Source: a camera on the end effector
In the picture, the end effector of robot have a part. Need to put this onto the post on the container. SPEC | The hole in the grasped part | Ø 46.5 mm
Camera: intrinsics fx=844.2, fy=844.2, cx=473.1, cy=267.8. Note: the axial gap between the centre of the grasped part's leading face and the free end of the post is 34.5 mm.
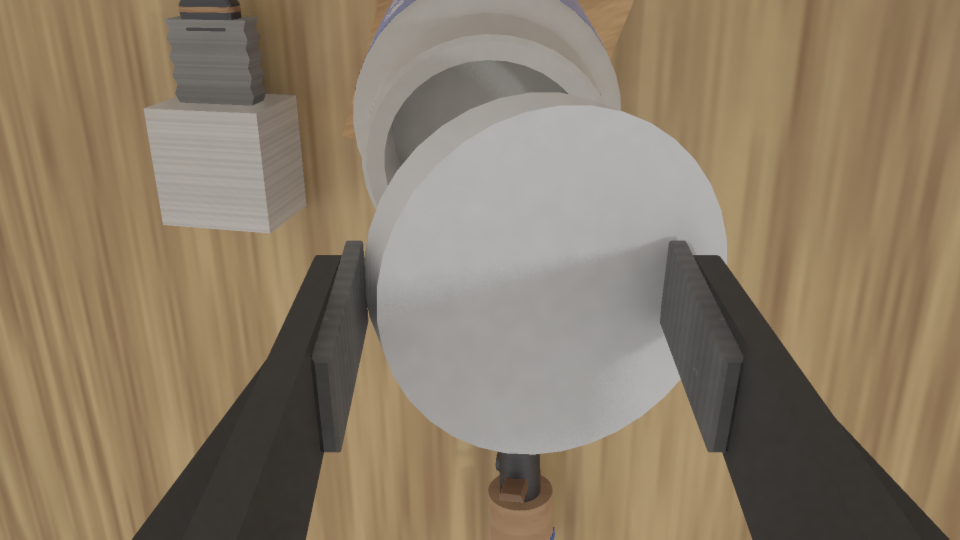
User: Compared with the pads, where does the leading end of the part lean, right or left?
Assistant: left
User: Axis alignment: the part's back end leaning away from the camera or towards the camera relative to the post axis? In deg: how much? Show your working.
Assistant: Leading end at (532, 263)
10 mm back along its center line: (557, 288)
If it were straight, that would be at (537, 298)
The difference has a component of 6.7 px towards the camera
At about 6.5 px/mm, that's 6.7 / 6.5 = 1.0 mm
Its back end leans asin(1.0 / 10) = 6° that way, so its leading end points away from the camera
Final answer: 6° towards
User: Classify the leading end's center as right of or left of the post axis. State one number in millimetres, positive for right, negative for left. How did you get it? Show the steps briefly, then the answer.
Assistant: Leading end at (532, 263), post at (489, 164)
Gap along the axis ≈ 34.5 mm
Pushed straight on, it lands at (521, 174)
Its miss has a component of 30.9 px right
Scale that way ≈ 5.58 px/mm
Offset = 30.9 / 5.58 = 5.5 mm
Final answer: 5.5
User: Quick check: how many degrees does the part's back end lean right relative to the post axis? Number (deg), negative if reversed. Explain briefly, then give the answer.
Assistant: Leading end at (532, 263)
10 mm back along its center line: (557, 288)
If it were straight, that would be at (537, 298)
The difference has a component of 20.8 px right
At about 7.52 px/mm, that's 20.8 / 7.52 = 2.8 mm
Its back end leans asin(2.8 / 10) = 16° that way, so its leading end points left
Final answer: 16
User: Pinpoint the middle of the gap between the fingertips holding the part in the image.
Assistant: (514, 281)
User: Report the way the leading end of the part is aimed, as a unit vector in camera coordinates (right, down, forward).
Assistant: [-0.26, -0.33, 0.91]
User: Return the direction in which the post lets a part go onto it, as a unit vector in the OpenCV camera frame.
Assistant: [0.00, -0.47, 0.88]
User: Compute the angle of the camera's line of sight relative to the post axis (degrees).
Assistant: 21
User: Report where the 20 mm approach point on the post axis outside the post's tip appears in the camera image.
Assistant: (491, 210)
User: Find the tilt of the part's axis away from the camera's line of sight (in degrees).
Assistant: 28
